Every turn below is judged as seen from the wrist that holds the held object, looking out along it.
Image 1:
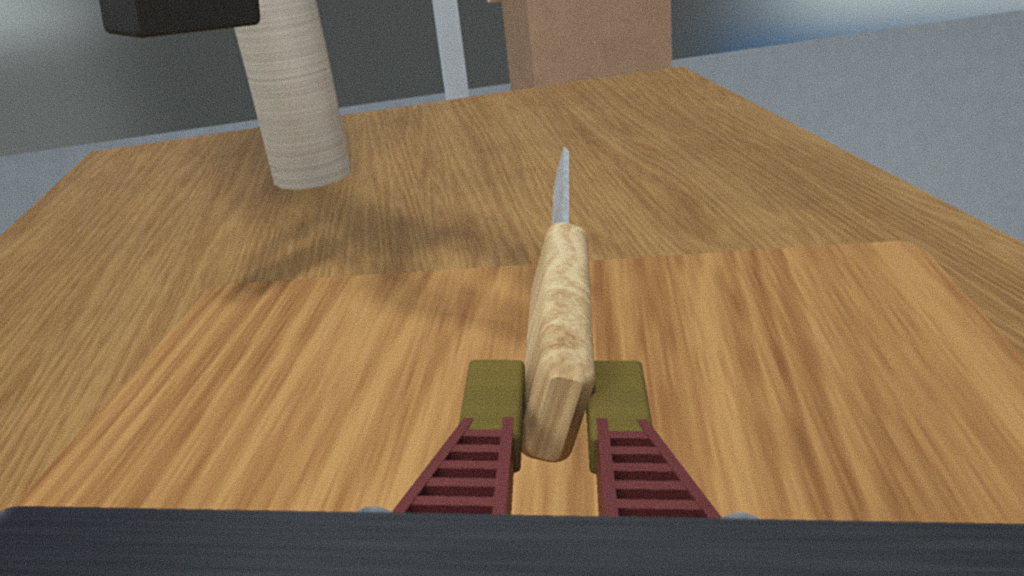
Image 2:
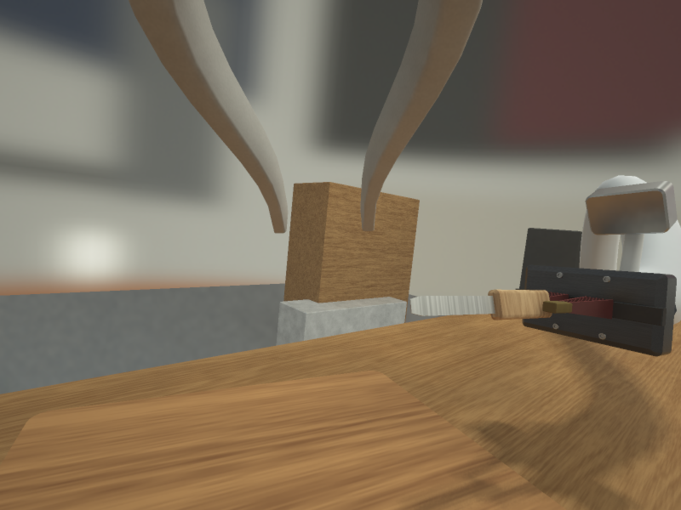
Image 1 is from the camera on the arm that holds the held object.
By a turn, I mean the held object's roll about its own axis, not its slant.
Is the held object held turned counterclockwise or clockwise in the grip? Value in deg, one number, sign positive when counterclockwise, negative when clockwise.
-14
